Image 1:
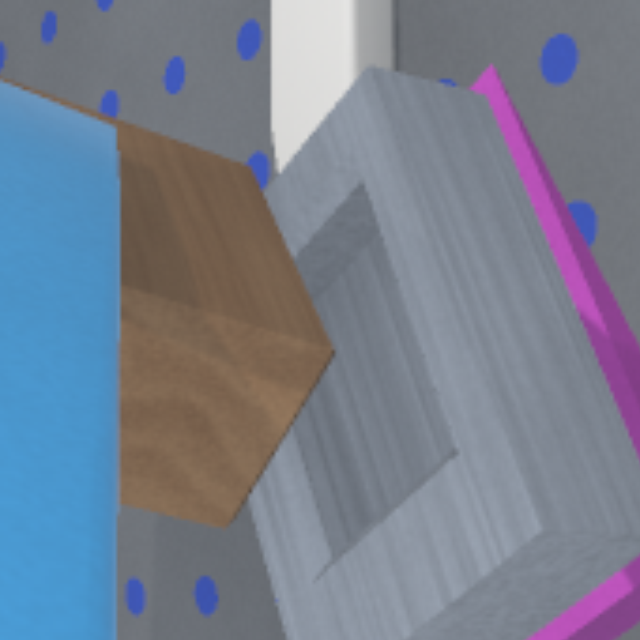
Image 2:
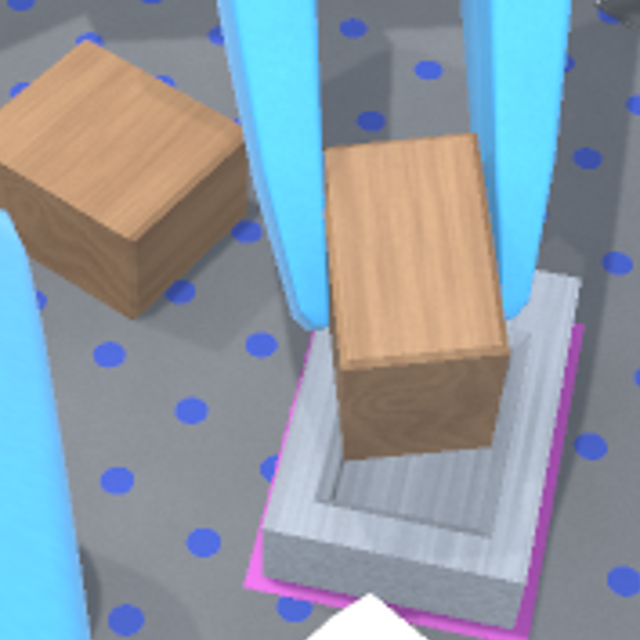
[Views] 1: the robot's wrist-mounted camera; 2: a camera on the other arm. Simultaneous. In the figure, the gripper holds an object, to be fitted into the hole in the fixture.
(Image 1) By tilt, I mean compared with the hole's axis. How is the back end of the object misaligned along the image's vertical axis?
Tilted up
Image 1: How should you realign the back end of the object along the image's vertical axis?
Tilt it down
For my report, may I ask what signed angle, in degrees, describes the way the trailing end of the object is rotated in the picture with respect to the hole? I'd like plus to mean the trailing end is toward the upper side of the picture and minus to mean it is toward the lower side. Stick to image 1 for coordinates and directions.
+8°
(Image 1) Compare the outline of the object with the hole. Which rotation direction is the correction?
Clockwise
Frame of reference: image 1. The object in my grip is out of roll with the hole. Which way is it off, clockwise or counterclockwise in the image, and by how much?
Counterclockwise, by 18°.
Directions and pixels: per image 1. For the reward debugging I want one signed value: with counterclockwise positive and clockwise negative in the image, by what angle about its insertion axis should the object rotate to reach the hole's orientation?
-18°
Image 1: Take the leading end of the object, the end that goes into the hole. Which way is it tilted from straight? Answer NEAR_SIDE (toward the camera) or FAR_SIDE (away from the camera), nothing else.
NEAR_SIDE
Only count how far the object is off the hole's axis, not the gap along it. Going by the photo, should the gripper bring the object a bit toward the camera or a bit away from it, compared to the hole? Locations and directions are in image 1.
A bit away from the camera, 4.0 mm.
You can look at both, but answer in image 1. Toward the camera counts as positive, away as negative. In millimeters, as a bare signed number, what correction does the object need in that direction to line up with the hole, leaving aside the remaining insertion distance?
-4.0
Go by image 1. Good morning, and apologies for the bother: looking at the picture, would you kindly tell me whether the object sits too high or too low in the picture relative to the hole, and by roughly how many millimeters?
Too high, by 1.3 mm
